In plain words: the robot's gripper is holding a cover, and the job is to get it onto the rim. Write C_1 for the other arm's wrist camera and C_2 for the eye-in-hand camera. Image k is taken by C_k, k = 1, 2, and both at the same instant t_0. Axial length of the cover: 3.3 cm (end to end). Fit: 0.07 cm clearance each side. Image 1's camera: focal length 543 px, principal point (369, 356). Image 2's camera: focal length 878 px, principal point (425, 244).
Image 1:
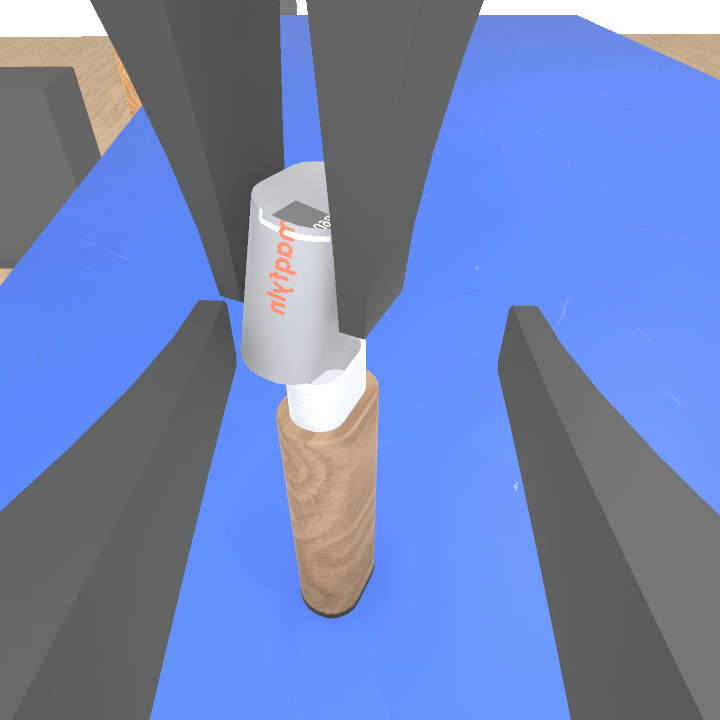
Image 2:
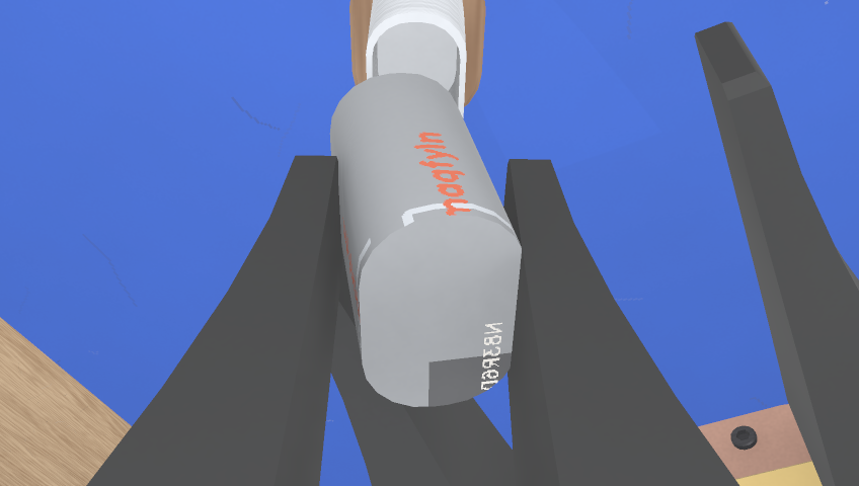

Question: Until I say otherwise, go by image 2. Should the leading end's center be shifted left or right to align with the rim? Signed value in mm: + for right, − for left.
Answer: +2.2
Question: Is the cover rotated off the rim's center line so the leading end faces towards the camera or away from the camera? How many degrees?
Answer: away, 4°
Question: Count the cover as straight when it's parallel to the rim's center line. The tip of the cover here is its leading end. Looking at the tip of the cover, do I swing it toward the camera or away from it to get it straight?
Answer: Toward
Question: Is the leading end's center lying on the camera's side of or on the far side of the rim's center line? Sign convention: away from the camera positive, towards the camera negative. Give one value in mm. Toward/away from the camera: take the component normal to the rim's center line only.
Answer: +6.9
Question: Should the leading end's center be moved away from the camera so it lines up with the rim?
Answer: no
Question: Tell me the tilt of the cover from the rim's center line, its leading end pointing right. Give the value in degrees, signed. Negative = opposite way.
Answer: -10
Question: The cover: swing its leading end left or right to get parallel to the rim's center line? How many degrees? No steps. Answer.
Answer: right, 10°
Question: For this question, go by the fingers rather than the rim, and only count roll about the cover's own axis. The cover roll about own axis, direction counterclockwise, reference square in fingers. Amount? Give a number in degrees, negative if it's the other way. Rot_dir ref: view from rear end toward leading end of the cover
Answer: 0
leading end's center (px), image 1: (297, 343)
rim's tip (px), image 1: (326, 355)
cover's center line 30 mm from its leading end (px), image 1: (319, 207)
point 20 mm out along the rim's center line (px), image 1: (322, 277)
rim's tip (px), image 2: (415, 87)
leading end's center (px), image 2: (395, 161)
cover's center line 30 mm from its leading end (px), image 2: (437, 301)
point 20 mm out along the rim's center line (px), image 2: (413, 172)
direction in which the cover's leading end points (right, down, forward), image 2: [-0.18, -0.57, 0.80]
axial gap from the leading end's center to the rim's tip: 7.6 mm
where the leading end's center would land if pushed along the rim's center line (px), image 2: (397, 130)
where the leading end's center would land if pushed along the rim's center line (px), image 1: (300, 370)
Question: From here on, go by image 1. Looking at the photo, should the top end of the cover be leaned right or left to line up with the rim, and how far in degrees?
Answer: Left, 11°
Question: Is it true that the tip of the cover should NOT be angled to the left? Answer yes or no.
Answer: yes
